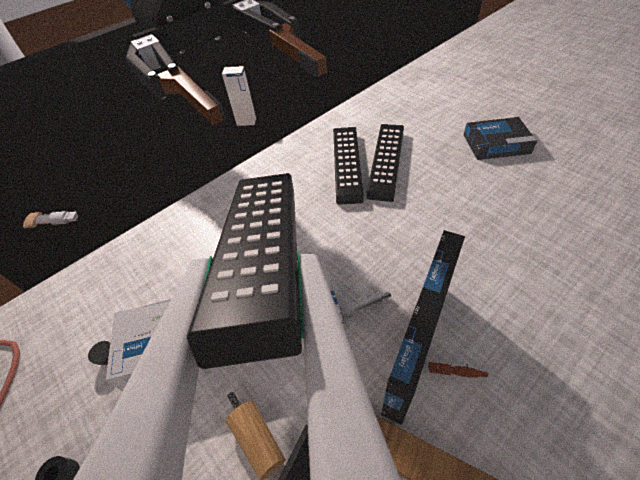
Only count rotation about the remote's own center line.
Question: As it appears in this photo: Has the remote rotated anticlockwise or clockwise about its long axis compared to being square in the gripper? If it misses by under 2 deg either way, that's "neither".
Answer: anticlockwise

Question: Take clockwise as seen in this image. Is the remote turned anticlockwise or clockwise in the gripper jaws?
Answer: anticlockwise

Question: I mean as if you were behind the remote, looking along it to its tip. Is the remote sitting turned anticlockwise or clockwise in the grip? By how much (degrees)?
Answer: anticlockwise, 7 deg

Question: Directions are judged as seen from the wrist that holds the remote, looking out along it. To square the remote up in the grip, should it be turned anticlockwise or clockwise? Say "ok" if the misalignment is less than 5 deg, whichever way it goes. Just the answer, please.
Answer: clockwise
